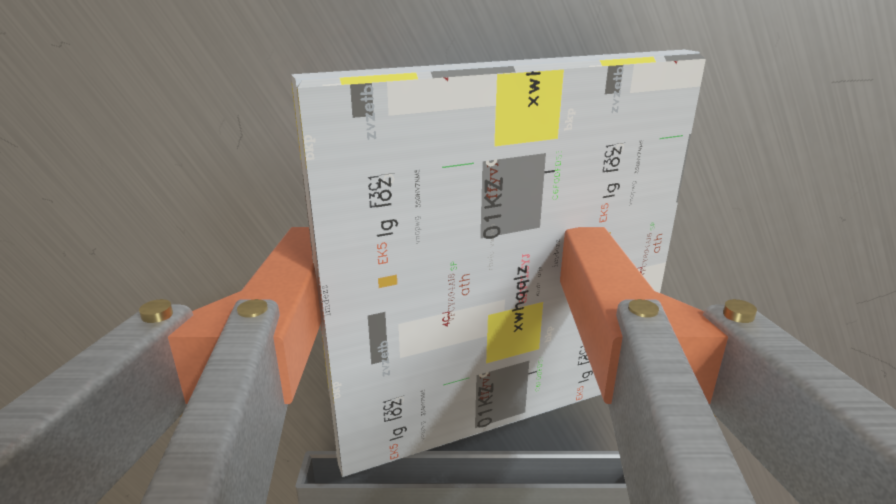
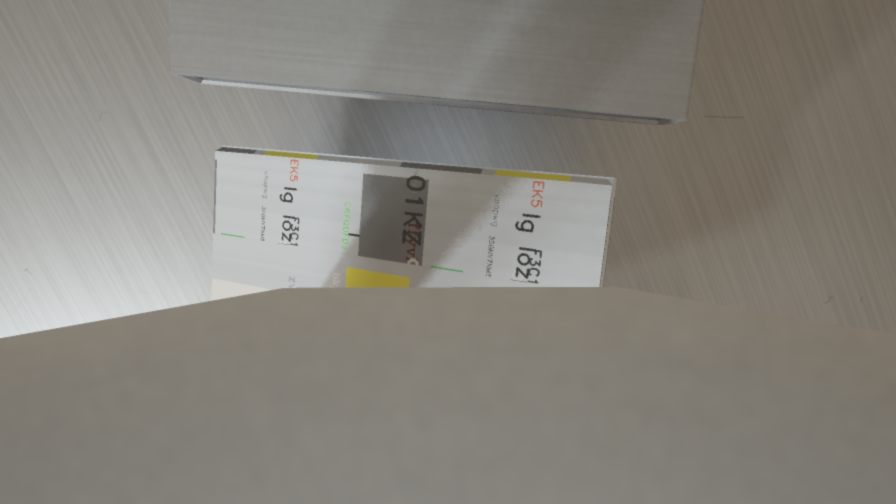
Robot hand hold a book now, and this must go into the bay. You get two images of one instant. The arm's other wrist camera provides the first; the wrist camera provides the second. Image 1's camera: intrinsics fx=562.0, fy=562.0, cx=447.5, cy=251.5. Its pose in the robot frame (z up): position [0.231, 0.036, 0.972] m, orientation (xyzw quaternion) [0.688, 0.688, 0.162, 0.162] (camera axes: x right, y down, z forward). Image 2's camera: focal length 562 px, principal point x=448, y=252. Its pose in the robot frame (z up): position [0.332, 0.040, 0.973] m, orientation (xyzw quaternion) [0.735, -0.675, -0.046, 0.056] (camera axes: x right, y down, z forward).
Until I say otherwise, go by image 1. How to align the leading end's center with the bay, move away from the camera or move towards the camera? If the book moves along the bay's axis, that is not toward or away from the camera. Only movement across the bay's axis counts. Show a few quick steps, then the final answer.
Image 1: leading end at x=502, y=419, bay at x=476, y=468
Image 2: leading end at x=393, y=159, bay at x=431, y=101
Let g be the gap along the axis, d the offset away from image 1's camera, and s the offset to the right in image 1
s ≈ 6.0 mm
In image 1 it looks 12.2 mm out along the axis: 0.67 g + 0.74 d - 0.02 s = 12.2
In image 2 it looks 11.7 mm out along the axis: 0.99 g + 0.12 d - 0.01 s = 11.7
Solving: g = 11.1 mm, d = 6.6 mm
Final answer: Towards
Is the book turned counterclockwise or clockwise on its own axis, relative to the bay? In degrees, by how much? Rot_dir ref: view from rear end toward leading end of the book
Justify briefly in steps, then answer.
Across its leading end, its midline runs from x=342, y=469 to x=633, y=377
Matched to the bay, that would run from x=340, y=419 to x=664, y=419
So it's rolled about 23° counterclockwise
Final answer: Counterclockwise, 23°
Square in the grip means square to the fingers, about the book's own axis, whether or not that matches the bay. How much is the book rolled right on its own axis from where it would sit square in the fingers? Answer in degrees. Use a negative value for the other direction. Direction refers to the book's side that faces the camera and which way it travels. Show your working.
Across its leading end, its midline runs from x=342, y=469 to x=633, y=377
Square in the fingers, that would run from x=340, y=419 to x=664, y=419
So it's rolled about 23° right
Final answer: 23
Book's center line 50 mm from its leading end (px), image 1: x=512, y=242
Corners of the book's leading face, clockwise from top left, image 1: x=340, y=462, x=628, y=373, x=638, y=382, x=344, y=476
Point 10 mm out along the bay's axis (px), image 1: x=477, y=439
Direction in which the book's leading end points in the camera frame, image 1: [0.00, 0.89, 0.45]
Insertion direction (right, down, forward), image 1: [0.00, 0.89, 0.45]
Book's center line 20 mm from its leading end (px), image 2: x=386, y=260
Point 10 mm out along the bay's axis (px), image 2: x=426, y=156
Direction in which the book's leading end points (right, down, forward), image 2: [0.09, -0.99, -0.14]
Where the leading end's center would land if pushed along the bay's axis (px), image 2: x=397, y=101
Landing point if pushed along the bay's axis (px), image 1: x=500, y=450
